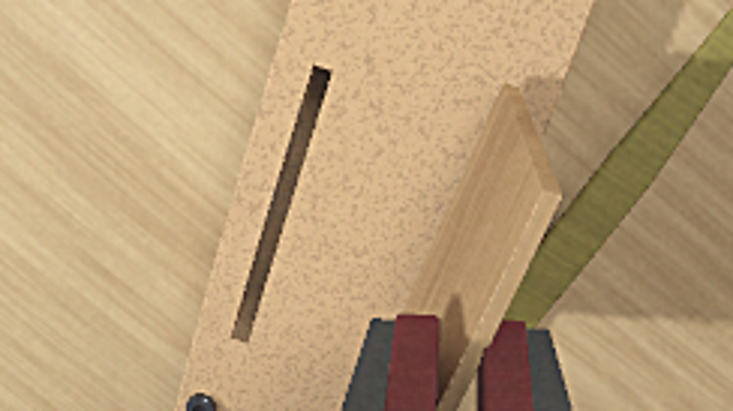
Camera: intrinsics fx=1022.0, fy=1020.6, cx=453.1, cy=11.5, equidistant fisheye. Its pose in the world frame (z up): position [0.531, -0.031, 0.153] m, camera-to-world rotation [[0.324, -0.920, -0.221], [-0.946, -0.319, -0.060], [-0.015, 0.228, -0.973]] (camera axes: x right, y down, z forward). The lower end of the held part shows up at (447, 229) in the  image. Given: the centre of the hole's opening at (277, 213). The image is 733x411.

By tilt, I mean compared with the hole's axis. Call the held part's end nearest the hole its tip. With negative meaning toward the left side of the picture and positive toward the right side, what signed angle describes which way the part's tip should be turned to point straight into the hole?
+5°
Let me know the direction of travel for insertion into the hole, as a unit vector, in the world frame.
[0.00, 0.00, -1.00]
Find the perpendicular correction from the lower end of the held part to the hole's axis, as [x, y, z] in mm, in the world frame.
[-9.7, 30.6, 0.0]
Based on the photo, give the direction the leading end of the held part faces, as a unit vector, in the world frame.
[0.00, 0.09, -1.00]
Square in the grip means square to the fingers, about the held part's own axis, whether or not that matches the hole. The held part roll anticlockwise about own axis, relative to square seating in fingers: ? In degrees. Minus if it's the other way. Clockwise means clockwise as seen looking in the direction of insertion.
-18
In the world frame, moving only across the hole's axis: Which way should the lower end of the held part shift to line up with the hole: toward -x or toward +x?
-x
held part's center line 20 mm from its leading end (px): (455, 283)
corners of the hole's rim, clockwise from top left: (313, 64), (333, 71), (247, 343), (230, 337)
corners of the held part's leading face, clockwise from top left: (503, 81), (518, 87), (396, 358), (382, 354)
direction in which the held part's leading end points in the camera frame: [-0.07, -0.26, 0.96]
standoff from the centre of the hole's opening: 4 mm
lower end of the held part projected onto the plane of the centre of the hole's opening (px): (447, 220)
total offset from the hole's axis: 32 mm
